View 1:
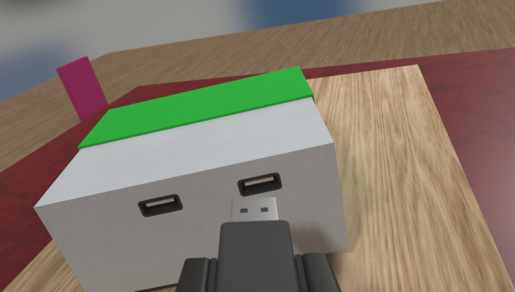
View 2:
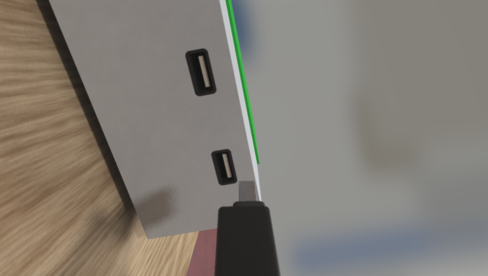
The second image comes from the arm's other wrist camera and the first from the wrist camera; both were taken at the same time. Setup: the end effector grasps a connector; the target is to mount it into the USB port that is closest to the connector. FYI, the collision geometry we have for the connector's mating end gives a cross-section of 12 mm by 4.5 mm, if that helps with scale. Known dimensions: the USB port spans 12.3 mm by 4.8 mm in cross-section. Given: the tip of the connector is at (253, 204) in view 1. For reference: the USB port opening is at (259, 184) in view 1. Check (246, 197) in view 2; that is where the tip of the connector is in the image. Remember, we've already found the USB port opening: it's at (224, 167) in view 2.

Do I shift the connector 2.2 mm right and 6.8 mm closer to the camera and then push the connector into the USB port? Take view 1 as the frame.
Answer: Not yet. That move goes the wrong way. Roll the connector 11 degrees counterclockwise, as seen from its back end. Shift the connector 2.2 mm right and 6.8 mm farther from the camera. Then slide it straight in.
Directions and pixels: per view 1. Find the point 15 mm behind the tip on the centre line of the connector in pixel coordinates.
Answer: (255, 241)
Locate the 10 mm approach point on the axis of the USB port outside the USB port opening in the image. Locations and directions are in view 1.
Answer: (261, 202)
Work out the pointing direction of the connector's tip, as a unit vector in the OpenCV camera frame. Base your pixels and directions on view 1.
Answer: [-0.03, -0.46, 0.89]
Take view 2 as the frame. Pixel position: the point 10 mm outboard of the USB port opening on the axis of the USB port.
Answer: (224, 184)
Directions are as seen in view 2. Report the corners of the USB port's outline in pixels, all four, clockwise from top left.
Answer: (213, 153), (227, 151), (234, 181), (221, 183)
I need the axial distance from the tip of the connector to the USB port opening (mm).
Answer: 20.0
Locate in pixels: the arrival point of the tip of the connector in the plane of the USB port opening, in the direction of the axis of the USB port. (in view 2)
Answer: (244, 161)
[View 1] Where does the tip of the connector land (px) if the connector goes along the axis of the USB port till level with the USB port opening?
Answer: (251, 167)
